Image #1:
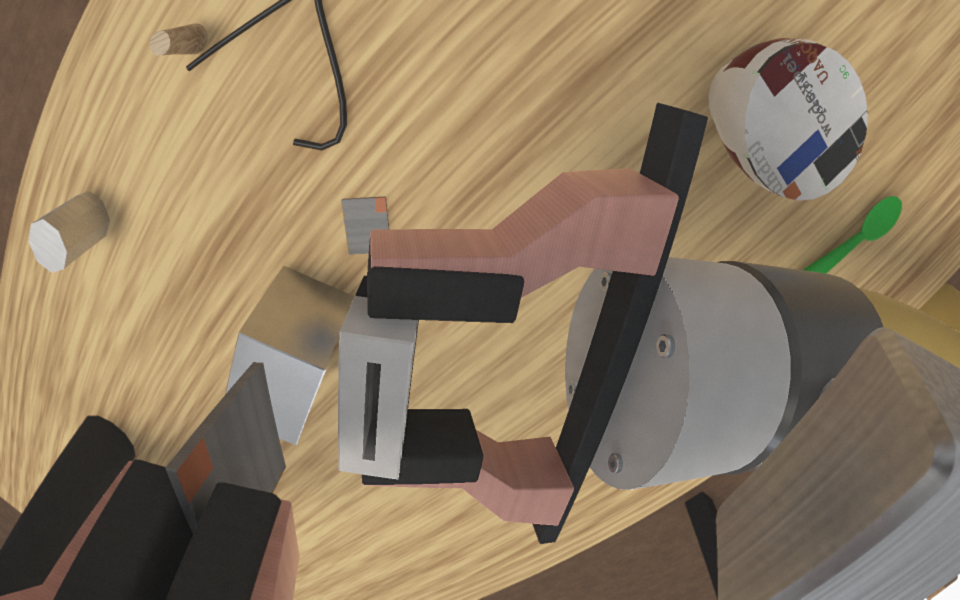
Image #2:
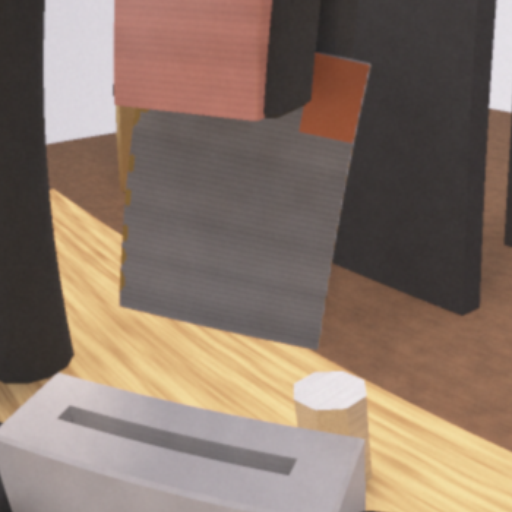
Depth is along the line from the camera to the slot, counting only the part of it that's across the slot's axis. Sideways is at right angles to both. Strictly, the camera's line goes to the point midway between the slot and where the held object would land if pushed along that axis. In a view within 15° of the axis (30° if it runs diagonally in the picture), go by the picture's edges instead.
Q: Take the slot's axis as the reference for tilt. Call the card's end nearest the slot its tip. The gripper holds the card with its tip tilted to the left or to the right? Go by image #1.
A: The tip is tilted to the right.

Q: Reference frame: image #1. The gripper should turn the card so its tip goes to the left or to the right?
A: So the tip goes to the left.

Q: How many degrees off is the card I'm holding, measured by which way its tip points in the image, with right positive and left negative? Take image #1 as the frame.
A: 5°

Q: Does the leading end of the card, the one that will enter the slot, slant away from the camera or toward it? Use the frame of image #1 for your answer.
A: away

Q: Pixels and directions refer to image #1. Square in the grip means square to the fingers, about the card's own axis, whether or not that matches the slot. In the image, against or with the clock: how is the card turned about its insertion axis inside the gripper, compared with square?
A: against the clock

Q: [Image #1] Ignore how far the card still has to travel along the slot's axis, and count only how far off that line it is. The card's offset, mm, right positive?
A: -18.0 mm

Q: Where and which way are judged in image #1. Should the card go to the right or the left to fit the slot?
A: It should go to the right.

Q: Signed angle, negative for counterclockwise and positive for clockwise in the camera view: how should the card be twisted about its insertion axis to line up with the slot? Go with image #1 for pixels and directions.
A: 9°
